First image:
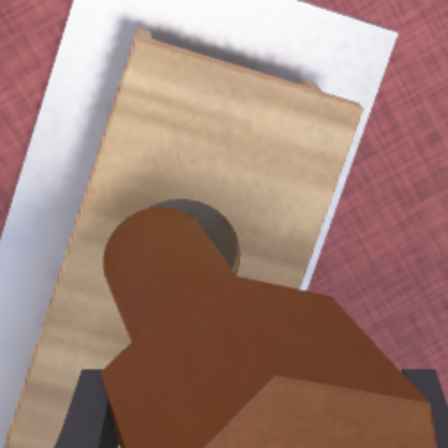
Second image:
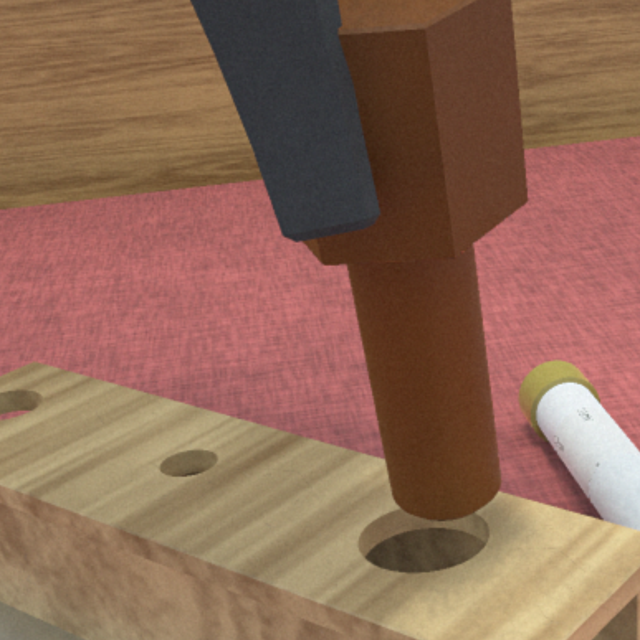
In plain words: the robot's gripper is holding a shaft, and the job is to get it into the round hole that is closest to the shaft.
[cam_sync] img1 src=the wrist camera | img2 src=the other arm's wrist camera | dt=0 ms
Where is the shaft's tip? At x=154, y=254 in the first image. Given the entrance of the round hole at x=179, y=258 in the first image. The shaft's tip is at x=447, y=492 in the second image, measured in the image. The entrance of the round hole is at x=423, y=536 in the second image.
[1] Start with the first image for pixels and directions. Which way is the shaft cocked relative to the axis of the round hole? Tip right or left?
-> left

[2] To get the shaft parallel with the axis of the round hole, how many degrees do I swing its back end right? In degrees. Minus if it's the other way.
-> -9

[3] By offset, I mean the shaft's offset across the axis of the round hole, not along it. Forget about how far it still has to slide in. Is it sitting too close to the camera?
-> Yes
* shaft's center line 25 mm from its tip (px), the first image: x=184, y=308
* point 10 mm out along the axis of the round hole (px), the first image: x=182, y=278
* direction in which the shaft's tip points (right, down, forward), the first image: [-0.29, -0.17, 0.94]
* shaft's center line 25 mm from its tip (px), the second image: x=429, y=375
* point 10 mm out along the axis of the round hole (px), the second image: x=418, y=488
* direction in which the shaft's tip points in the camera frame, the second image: [0.09, 0.75, 0.66]
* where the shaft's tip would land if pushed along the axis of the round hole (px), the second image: x=451, y=524
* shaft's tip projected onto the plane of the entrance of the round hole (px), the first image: x=153, y=241

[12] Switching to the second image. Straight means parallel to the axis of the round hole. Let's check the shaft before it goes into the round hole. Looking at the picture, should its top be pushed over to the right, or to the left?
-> Right

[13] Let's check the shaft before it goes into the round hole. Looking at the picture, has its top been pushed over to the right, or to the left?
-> Left
